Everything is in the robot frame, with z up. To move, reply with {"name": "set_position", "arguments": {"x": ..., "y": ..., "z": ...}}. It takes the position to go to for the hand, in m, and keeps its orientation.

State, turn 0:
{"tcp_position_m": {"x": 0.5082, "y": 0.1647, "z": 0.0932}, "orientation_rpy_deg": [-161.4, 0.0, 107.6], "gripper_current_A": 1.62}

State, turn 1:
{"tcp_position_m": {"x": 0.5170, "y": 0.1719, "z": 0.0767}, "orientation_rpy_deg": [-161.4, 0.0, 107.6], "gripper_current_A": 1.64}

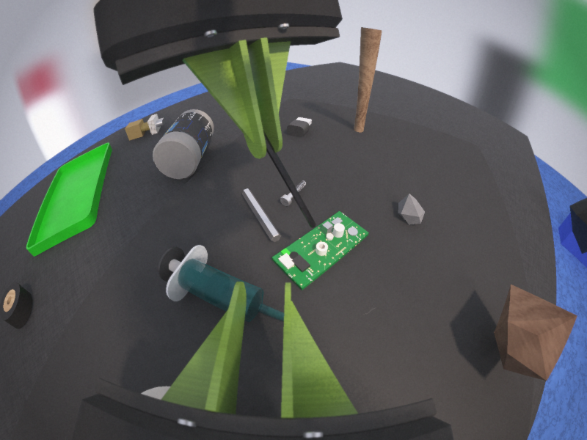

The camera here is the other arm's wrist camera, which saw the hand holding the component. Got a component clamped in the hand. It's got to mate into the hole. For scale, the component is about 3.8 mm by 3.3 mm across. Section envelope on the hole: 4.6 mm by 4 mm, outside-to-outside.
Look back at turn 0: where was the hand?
{"x": 0.5082, "y": 0.1647, "z": 0.0932}
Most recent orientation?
[-161.4, 0.0, 107.6]
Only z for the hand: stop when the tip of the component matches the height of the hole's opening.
{"name": "set_position", "arguments": {"x": 0.5170, "y": 0.1719, "z": 0.0553}}
